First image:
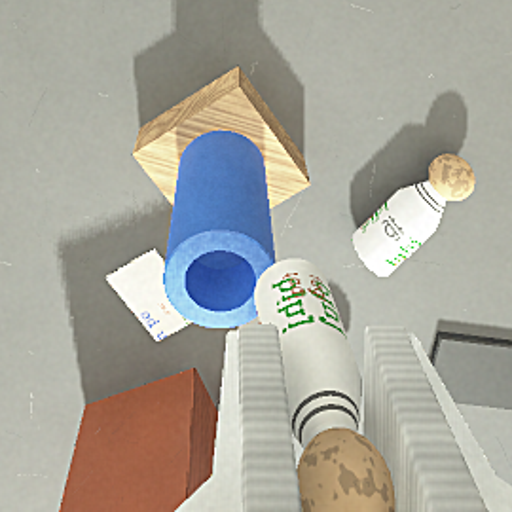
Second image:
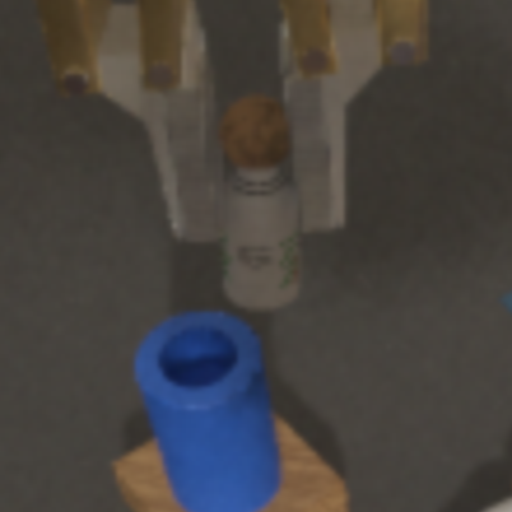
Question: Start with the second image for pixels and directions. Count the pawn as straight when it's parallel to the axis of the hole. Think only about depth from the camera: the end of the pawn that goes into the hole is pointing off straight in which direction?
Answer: Toward the camera

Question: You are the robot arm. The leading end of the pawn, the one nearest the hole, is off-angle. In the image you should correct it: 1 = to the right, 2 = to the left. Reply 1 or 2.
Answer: 1

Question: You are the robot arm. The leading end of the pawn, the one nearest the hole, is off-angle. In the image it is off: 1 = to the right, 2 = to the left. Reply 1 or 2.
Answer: 2

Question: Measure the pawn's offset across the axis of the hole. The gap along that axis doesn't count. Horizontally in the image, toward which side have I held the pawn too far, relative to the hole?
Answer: The right.

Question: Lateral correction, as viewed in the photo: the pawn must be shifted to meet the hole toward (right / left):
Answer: Left

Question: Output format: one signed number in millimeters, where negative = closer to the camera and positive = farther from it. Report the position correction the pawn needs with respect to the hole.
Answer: -5.9

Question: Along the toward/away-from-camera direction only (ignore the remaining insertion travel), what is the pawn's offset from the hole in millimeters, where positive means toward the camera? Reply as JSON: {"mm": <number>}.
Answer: {"mm": -5.9}
